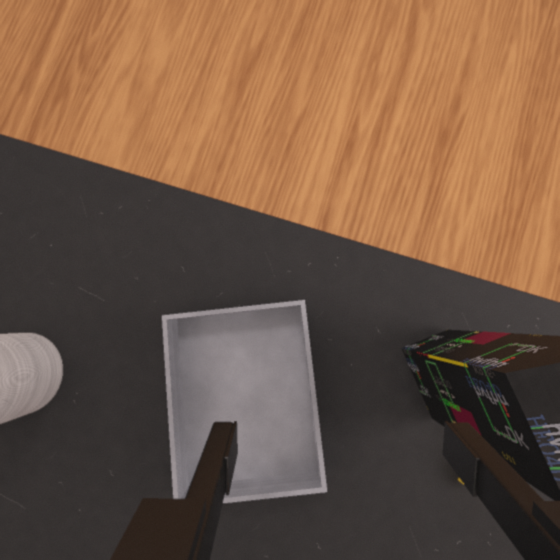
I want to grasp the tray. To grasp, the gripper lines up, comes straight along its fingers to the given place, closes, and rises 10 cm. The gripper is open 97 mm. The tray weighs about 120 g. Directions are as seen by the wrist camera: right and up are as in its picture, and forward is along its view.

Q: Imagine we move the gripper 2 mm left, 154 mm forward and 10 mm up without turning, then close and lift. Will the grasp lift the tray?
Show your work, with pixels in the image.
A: Open fingertips: (257, 348) and (360, 348)
Their height above the table: 18 mm
Way in: clear.
The fingers overlap it by 17 mm from their tips.
Width at the pads: 5 mm
Once gripped, the pads press on it head-on.
Weight: about 120 g
Center of mass: (244, 394)
The pads can hold that.
Answer: Yes

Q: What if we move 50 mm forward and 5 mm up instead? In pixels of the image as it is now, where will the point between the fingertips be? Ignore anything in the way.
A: (325, 390)

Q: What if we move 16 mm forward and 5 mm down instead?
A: (334, 433)
